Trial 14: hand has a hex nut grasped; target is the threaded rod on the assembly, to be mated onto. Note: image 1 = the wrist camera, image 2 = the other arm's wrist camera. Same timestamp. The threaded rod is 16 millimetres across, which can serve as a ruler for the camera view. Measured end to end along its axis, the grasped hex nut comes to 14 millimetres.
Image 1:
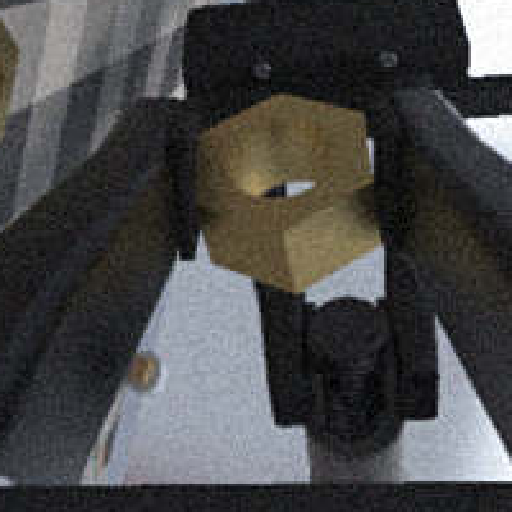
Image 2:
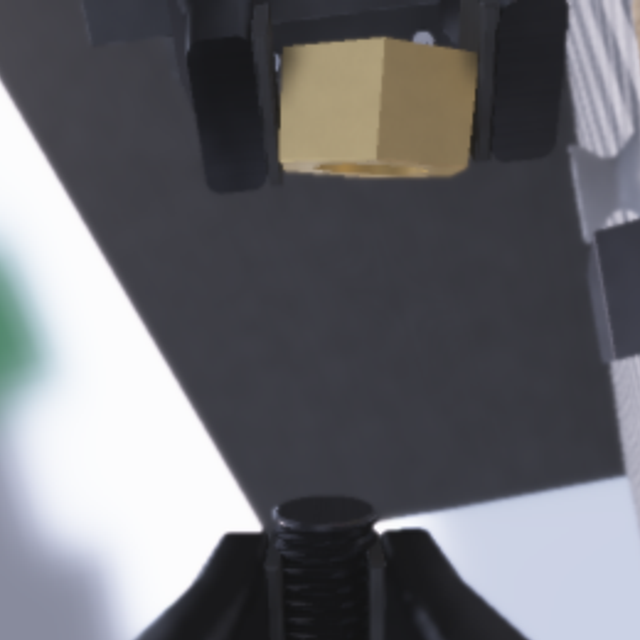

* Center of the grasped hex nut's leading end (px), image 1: [294, 219]
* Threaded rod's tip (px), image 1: [347, 325]
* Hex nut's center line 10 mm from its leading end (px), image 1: [284, 174]
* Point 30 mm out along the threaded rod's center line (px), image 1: [340, 223]
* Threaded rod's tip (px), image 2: [324, 508]
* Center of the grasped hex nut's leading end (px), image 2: [369, 169]
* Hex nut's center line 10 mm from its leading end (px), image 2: [375, 91]
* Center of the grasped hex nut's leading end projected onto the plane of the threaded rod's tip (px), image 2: [368, 483]
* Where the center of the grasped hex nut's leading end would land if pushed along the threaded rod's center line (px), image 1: [314, 388]
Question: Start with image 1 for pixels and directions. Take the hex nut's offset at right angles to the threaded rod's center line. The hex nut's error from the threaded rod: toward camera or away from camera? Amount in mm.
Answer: Toward camera, 14 mm.
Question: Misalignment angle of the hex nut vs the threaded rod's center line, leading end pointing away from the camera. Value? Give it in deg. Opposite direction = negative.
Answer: 0.0
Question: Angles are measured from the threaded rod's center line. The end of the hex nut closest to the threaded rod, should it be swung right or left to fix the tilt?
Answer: It should be swung left.
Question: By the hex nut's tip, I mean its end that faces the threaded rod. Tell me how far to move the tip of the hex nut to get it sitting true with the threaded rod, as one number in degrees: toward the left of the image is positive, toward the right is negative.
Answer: 4.1°
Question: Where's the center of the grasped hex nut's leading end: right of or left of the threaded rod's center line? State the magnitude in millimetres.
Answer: Left, 8 mm
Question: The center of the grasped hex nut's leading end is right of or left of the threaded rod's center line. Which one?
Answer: Left
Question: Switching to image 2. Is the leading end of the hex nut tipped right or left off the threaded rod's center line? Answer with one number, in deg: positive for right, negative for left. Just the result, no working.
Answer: -4.1
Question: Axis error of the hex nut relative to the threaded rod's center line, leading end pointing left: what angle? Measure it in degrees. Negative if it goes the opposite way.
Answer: 4.1
